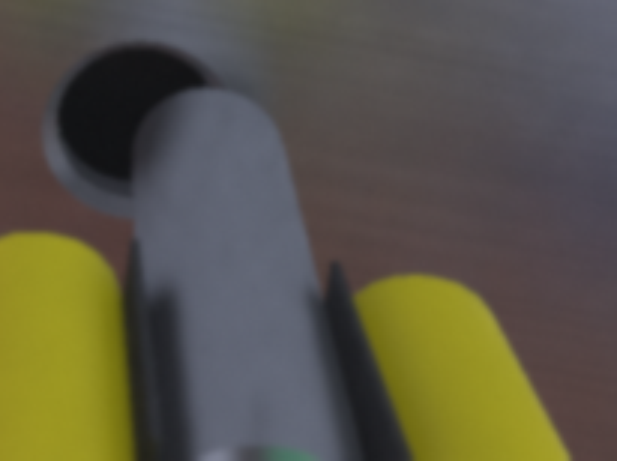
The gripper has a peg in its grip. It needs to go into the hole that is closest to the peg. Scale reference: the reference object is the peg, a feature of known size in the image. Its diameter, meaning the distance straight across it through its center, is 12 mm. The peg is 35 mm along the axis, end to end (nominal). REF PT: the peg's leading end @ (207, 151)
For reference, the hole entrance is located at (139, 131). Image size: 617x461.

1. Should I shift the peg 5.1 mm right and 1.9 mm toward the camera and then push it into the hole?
Not yet. That move goes the wrong way. Tilt the peg's rear end 3.1° right, pivoting on its tip. Shift the peg 5.1 mm left and 1.9 mm toward the camera. Then guide it straight in.
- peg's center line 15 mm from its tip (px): (225, 281)
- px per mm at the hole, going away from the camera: 11.2
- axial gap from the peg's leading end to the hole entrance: 1.5 mm
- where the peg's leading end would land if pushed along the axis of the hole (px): (204, 141)
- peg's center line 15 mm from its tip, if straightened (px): (237, 279)
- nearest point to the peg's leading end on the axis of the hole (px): (140, 141)
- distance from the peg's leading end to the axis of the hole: 5.5 mm
